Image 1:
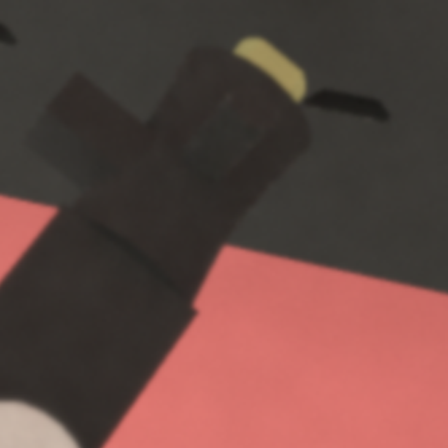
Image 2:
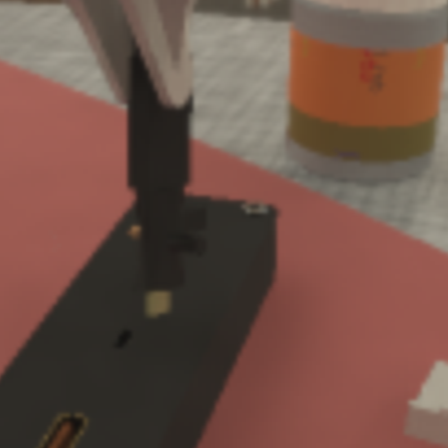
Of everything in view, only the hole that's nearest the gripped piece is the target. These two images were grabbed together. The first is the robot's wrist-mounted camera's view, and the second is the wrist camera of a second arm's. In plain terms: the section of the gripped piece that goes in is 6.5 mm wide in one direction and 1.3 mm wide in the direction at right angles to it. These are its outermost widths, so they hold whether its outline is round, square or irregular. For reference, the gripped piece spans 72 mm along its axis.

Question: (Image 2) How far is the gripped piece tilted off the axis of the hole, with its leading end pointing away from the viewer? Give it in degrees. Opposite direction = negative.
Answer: -15
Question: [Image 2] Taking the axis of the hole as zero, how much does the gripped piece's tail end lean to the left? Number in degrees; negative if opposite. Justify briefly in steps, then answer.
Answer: Leading end at [160, 312]
30 mm back along its center line: [160, 167]
If it were straight, that would be at [156, 179]
The difference has a component of 5.4 px to the right
At about 5.25 px/mm, that's 5.4 / 5.25 = 1.0 mm
Its tail end leans asin(1.0 / 30) = 2° that way, so its leading end points to the left
=> -2
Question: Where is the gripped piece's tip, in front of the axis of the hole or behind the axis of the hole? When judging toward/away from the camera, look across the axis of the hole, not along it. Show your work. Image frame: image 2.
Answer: Image 2: leading end at [160, 312], hole at [123, 339]
Image 1: leading end at [278, 60], hole at [348, 104]
Let g be the gap along the axis, d the offset away from image 2's camera, and s the offset to the right in image 2
s ≈ 7.7 mm
In image 2 it looks 5.1 mm out along the axis: 0.83 g + 0.56 d - 0.01 s = 5.1
In image 1 it looks -6.2 mm across the axis (right is positive): -0.92 d - 0.38 s = -6.2
Solving: g = 3.8 mm, d = 3.6 mm
=> Behind
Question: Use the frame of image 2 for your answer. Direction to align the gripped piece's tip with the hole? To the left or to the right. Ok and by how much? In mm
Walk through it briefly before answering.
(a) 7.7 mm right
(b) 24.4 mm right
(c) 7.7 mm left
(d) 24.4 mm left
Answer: Leading end at [160, 312], hole at [123, 339]
Gap along the axis ≈ 3.8 mm
Pushed straight in, it lands at [160, 327]
Its miss has a component of 38.1 px to the right
Scale that way ≈ 4.92 px/mm
Offset = 38.1 / 4.92 = 7.7 mm
=> c
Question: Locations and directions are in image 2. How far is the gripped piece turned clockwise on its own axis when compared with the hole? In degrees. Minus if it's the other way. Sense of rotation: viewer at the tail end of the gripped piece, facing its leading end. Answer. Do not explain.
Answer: 24
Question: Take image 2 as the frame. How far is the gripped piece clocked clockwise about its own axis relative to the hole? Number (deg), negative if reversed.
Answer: 24
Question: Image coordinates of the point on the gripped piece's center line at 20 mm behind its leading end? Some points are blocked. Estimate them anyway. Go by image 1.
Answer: [158, 219]
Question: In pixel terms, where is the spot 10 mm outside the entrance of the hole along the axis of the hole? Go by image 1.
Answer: [327, 182]
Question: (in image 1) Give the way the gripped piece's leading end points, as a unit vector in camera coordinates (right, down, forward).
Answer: [0.52, -0.71, 0.48]
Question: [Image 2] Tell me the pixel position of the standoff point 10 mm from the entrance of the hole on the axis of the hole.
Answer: [120, 297]
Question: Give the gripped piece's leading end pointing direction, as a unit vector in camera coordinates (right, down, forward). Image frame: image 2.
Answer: [-0.03, 0.90, 0.44]
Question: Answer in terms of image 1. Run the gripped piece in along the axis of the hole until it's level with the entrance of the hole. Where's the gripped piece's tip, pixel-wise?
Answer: [288, 31]
